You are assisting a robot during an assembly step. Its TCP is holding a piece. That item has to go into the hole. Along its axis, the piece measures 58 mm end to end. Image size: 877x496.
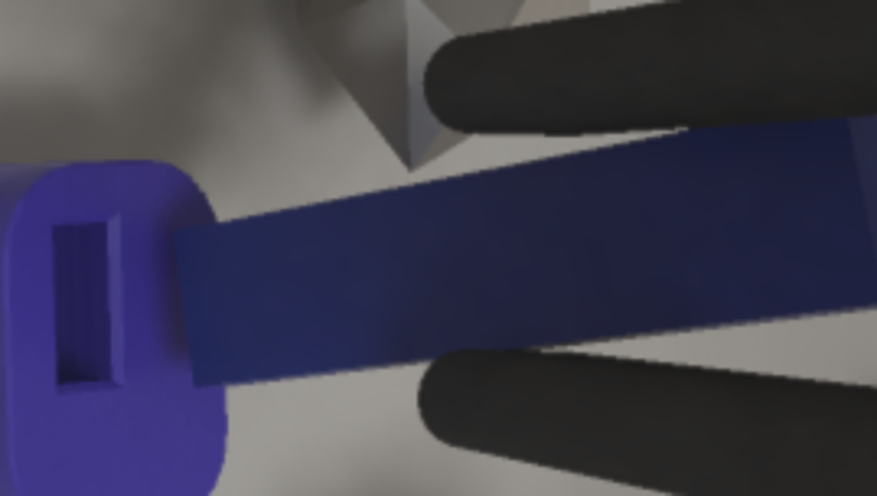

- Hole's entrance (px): (88,303)
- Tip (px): (202,309)
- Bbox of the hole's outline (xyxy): [58, 221, 118, 385]
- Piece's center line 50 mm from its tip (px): (758,221)
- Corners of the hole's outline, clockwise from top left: (58,224), (113,221), (118,380), (63,385)
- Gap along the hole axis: 5 mm
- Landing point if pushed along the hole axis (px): (169,306)

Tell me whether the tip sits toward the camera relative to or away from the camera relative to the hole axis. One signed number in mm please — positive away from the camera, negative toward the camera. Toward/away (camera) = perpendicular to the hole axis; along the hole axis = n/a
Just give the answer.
10

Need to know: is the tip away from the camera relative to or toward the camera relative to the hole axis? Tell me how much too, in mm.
Away, 10 mm

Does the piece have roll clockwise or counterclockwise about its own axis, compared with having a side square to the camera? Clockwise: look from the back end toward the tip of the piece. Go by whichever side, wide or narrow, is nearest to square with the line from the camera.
Clockwise

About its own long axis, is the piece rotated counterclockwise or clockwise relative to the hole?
Clockwise

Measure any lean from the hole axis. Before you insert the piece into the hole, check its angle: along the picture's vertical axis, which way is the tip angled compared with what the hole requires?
Down

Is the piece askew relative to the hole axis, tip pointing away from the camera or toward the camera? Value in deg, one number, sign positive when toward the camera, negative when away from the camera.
13

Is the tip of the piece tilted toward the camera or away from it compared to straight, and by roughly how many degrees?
Toward the camera, 13°
